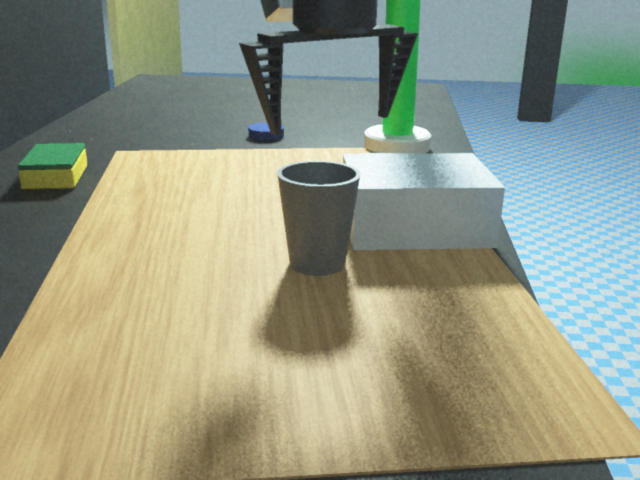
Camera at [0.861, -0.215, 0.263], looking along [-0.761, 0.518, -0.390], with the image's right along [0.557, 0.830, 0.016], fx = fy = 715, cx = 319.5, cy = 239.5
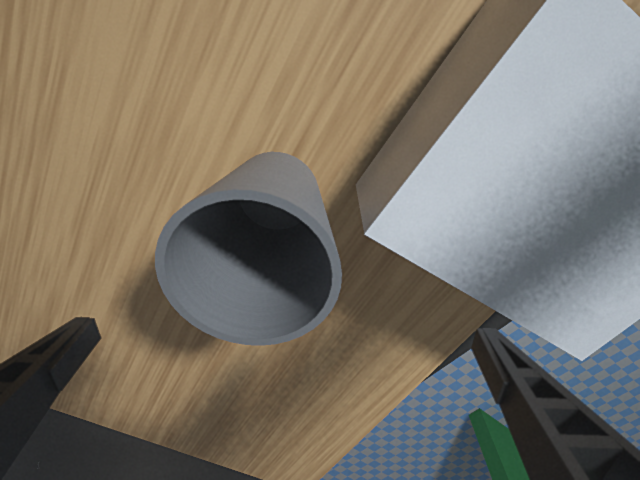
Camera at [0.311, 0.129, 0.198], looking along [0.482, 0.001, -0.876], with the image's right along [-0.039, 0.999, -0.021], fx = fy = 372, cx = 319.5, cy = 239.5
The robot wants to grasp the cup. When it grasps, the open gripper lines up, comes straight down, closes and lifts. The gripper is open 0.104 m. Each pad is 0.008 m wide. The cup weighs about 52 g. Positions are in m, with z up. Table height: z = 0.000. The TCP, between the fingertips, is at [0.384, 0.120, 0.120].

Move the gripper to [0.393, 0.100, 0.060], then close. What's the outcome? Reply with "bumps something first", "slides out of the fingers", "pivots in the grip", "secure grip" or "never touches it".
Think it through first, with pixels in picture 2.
Open fingertips: [132, 246] and [373, 252]
Their height above the table: 0.060 m
Way in: clear.
The fingers overlap it by 0.023 m from their tips.
Width at the pads: 0.067 m
Once gripped, the pads press on it about 5° from head-on.
Weight: about 52 g
Center of mass: [266, 224], 0.002 m horizontally from the middle of where it's gripped
The pads can hold that.
Answer: secure grip

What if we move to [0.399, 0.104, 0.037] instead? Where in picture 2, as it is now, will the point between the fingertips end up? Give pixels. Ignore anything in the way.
[269, 237]

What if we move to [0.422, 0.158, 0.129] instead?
[407, 455]

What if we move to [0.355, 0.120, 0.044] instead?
[303, 152]

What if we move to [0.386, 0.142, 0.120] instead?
[364, 343]

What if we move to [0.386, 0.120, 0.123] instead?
[283, 347]

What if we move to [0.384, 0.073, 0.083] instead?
[166, 256]

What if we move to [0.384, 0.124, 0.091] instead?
[305, 274]

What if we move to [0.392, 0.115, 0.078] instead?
[283, 272]
